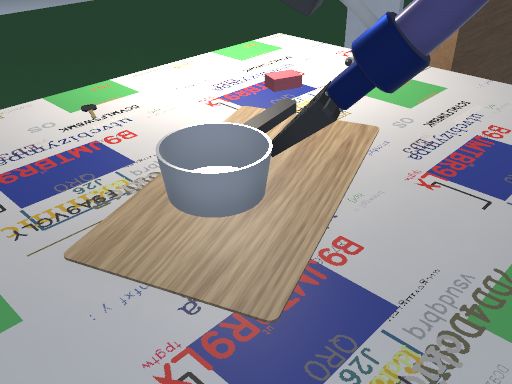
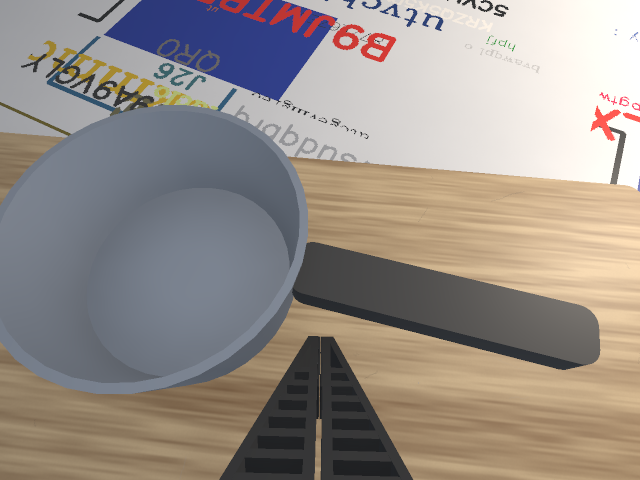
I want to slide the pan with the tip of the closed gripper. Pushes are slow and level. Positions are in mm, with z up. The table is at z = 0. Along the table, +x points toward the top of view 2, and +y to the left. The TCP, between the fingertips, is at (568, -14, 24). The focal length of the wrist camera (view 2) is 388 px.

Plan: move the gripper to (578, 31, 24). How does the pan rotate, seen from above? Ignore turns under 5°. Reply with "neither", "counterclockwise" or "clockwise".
clockwise

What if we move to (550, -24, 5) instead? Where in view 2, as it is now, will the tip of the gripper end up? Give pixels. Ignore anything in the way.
(343, 398)

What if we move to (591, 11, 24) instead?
(265, 298)

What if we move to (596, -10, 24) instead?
(312, 287)

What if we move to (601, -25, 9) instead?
(342, 287)
